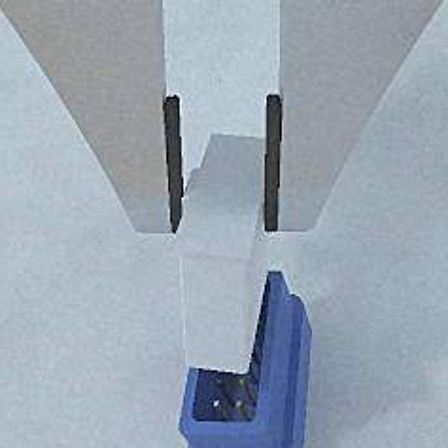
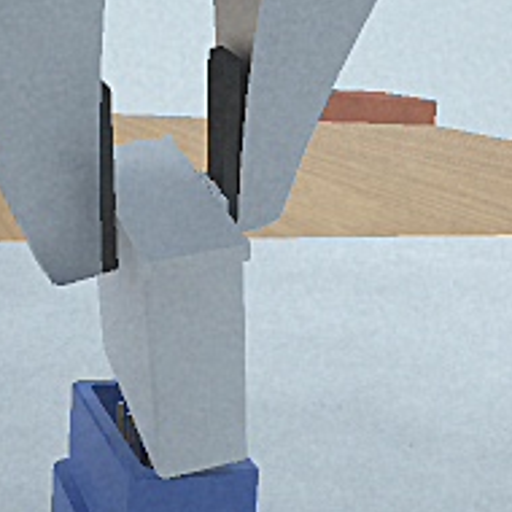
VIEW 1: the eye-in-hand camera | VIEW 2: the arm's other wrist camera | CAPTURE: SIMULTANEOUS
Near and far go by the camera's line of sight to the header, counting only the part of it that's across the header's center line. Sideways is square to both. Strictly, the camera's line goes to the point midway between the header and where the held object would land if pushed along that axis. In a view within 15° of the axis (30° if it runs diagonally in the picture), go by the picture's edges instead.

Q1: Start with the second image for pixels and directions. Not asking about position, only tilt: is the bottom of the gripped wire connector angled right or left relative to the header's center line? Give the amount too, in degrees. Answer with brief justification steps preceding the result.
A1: Bottom at (170, 398)
20 mm back along its center line: (161, 259)
If it were straight, that would be at (181, 241)
The difference has a component of 18.1 px left
At about 8.41 px/mm, that's 18.1 / 8.41 = 2.2 mm
Its top leans asin(2.2 / 20) = 6° that way, so its bottom points right
Answer: right, 6 deg
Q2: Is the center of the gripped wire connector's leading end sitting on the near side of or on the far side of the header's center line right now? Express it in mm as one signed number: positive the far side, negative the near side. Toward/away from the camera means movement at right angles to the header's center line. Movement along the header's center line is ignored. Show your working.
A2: The second image: bottom at (170, 398), header at (157, 420)
The first image: bottom at (230, 311), header at (232, 345)
Let g be the gap along the axis, d the offset away from the second image's camera, and s the offset to the right in the second image
s ≈ 1.4 mm
In the second image it looks 2.8 mm out along the axis: 0.93 g + 0.36 d = 2.8
In the first image it looks 2.3 mm across the axis (right is positive): -0.76 d - 0.65 s = 2.3
Solving: g = 4.6 mm, d = -4.2 mm
Answer: -4.2
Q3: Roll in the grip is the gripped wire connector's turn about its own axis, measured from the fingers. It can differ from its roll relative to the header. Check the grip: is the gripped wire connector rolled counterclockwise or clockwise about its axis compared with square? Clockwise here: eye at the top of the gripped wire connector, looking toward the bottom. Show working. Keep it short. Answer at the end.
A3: Across its bottom, its midline runs from (127, 408) to (211, 389)
Square in the fingers, that would run from (130, 412) to (208, 384)
So it's rolled about 11° clockwise
Answer: clockwise
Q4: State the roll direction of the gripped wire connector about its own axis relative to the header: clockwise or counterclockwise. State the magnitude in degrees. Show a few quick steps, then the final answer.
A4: Across its bottom, its midline runs from (127, 408) to (211, 389)
Matched to the header, that would run from (127, 408) to (211, 389)
So it's rolled about 0°
Answer: 0 deg
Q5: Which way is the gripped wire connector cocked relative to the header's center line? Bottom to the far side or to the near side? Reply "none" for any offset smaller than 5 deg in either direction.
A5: far side
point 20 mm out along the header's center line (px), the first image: (204, 288)
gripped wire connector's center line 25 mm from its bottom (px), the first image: (229, 203)
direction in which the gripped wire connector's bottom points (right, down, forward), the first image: [0.00, 0.80, 0.60]
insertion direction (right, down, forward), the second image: [-0.07, 0.99, 0.16]
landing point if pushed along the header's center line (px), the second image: (167, 433)
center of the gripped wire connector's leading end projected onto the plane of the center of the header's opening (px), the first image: (235, 324)
